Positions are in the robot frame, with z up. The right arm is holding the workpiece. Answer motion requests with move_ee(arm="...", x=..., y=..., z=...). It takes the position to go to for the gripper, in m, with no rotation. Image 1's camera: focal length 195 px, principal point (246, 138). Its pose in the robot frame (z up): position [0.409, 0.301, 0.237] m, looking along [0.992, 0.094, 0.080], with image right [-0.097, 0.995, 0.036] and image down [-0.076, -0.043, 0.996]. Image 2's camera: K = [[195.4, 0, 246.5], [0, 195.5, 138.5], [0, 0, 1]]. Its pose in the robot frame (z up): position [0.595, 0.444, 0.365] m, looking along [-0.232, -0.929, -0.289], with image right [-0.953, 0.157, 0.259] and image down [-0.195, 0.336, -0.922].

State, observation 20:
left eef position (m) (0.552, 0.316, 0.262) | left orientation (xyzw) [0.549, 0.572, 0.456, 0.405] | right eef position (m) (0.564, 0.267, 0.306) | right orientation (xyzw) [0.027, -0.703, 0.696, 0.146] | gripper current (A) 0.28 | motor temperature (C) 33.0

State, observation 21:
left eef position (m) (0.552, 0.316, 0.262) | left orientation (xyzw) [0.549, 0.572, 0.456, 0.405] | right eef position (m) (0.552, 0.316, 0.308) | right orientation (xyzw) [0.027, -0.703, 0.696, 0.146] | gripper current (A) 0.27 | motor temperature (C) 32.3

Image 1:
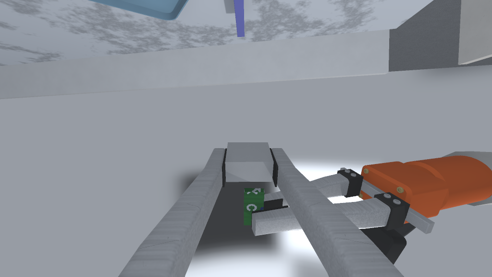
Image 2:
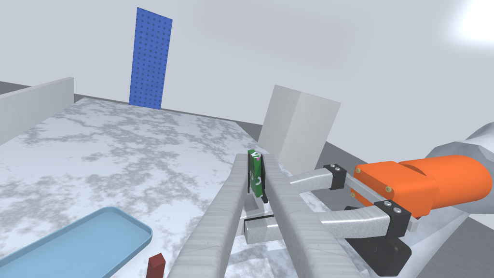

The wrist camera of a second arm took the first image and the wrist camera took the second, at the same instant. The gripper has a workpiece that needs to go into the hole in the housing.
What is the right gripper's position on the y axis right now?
0.316
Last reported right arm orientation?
[0.027, -0.703, 0.696, 0.146]
